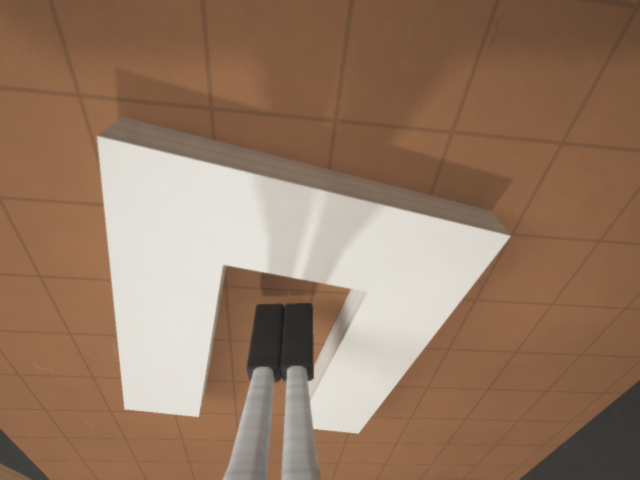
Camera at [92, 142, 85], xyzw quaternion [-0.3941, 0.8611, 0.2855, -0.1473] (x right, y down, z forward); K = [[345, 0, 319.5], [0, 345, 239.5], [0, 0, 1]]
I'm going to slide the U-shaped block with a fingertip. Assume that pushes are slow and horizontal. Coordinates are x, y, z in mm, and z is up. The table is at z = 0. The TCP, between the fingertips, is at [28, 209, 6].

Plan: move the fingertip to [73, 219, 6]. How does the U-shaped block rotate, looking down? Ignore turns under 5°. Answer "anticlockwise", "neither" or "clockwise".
neither

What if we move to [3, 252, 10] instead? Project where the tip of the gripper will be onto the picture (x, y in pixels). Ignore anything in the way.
[250, 394]

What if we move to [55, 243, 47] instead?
[103, 446]

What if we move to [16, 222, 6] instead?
[282, 342]
